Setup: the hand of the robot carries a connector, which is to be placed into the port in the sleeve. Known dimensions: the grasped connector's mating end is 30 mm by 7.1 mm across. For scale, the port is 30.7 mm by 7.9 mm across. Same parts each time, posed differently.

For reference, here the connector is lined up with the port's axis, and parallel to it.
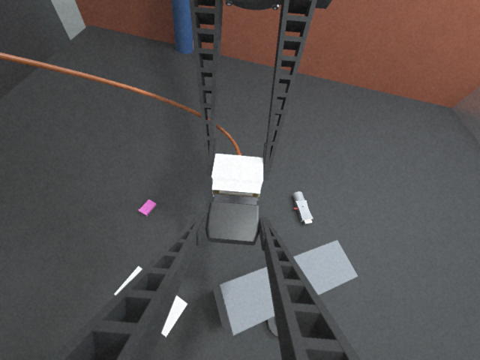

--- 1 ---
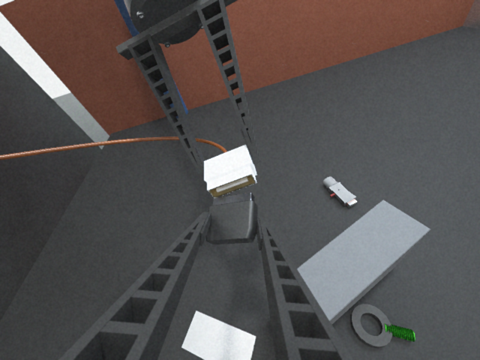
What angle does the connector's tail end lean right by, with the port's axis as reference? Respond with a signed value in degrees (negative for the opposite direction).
-12
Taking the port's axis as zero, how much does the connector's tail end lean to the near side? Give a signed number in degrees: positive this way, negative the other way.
-11
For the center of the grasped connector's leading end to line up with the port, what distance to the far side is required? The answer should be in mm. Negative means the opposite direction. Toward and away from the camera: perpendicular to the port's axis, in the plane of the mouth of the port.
-6
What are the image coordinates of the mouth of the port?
[232, 186]
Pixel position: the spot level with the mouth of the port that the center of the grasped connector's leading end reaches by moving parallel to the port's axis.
[232, 192]
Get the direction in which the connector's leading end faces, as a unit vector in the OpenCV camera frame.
[0.07, -0.84, 0.54]
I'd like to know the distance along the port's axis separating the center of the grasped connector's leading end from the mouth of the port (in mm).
5

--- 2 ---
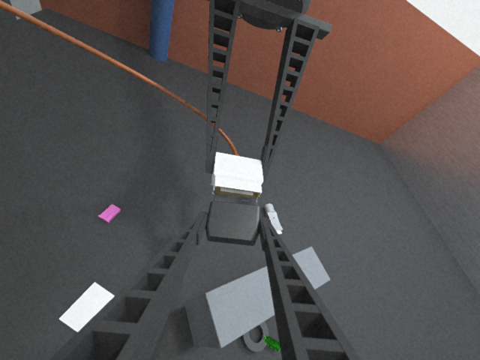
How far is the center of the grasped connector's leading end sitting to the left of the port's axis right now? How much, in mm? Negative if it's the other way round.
1
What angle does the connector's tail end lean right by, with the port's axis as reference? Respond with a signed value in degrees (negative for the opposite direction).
-6
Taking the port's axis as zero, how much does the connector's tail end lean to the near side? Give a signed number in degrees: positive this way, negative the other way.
-1
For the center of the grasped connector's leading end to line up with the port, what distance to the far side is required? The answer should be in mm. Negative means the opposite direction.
-3
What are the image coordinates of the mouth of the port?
[237, 193]
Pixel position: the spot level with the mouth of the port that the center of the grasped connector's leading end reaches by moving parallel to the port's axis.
[236, 195]
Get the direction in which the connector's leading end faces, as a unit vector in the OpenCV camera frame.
[0.09, -0.80, 0.60]
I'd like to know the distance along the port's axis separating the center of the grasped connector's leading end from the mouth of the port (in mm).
3

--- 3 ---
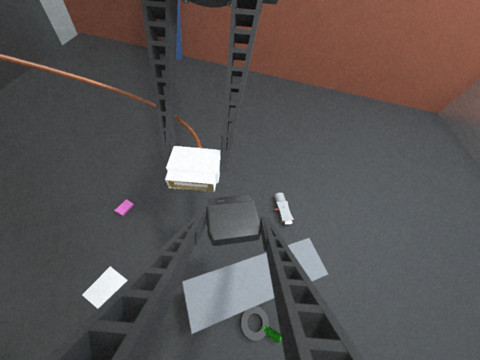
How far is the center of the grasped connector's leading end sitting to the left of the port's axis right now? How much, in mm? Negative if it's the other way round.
-29
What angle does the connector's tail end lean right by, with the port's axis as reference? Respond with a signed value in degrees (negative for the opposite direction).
12
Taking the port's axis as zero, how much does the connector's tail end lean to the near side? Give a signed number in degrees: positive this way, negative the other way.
7
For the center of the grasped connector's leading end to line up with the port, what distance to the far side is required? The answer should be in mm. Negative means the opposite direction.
0
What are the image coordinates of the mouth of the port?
[190, 185]
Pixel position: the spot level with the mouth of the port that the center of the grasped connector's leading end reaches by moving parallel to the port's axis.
[230, 192]
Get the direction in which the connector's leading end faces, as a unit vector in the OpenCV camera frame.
[-0.16, -0.77, 0.62]
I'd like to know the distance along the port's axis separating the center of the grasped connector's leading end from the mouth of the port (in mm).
5

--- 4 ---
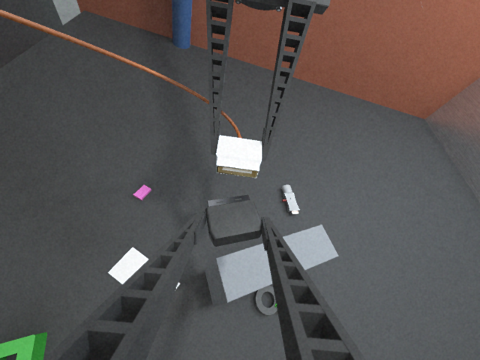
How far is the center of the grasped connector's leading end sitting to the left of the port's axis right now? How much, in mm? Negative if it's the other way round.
5
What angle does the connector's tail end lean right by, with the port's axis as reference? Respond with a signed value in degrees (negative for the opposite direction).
17
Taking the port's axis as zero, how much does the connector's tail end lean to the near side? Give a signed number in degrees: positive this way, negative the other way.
14
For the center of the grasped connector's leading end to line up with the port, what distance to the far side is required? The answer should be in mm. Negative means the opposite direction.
0
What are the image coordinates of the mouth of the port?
[237, 171]
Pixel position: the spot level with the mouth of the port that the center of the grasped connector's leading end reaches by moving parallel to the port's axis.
[231, 170]
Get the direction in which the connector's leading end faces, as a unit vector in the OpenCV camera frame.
[-0.24, -0.68, 0.70]
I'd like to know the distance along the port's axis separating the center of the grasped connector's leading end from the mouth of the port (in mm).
27

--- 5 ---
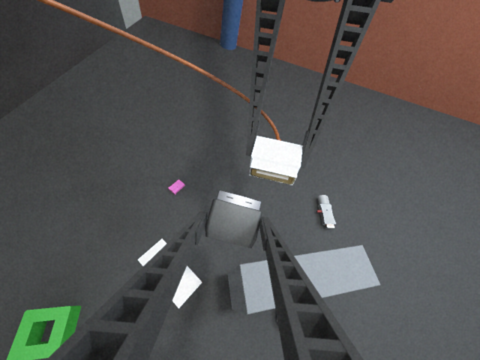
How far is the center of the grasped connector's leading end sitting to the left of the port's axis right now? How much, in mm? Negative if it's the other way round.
19
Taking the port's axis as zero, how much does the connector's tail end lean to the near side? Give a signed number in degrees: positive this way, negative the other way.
-14
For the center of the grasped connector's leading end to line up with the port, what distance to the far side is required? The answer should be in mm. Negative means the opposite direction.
-1
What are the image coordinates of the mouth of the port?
[272, 176]
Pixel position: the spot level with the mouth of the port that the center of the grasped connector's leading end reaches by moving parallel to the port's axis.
[246, 171]
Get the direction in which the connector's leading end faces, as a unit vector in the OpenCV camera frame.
[0.23, -0.92, 0.31]
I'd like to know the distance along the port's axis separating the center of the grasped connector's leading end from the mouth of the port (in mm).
23

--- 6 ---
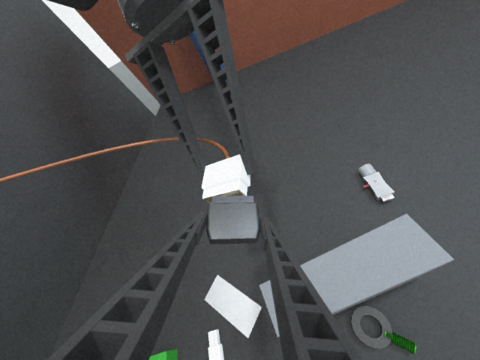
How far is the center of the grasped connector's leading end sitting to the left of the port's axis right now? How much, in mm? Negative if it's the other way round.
-6
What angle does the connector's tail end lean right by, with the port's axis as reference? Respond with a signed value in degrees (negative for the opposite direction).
6
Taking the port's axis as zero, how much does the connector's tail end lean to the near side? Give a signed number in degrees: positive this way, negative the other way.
4
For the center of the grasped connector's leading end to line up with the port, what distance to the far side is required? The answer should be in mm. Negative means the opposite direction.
7
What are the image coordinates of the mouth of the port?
[223, 197]
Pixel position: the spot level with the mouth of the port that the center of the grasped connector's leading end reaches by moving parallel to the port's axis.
[233, 193]
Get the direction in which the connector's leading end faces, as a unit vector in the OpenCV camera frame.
[-0.04, -0.81, 0.59]
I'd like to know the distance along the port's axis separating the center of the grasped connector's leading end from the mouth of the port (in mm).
4

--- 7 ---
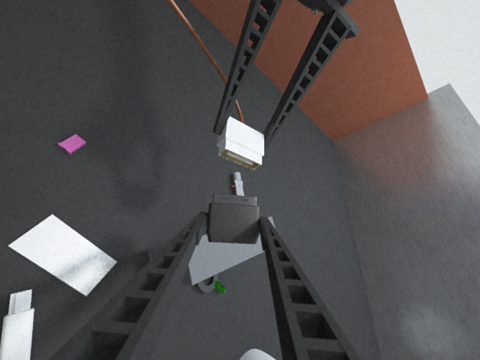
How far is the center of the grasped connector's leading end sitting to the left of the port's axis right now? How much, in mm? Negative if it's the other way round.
3
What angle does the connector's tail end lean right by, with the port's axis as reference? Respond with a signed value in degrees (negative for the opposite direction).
1
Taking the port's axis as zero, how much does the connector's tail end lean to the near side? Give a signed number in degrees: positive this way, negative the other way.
-10
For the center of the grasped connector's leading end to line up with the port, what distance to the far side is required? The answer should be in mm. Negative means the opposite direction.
1
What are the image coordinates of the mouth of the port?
[240, 160]
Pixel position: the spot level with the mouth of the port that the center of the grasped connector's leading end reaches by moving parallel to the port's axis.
[237, 158]
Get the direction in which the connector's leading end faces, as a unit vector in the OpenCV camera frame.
[0.04, -0.94, 0.33]
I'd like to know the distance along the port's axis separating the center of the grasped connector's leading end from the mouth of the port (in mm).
32
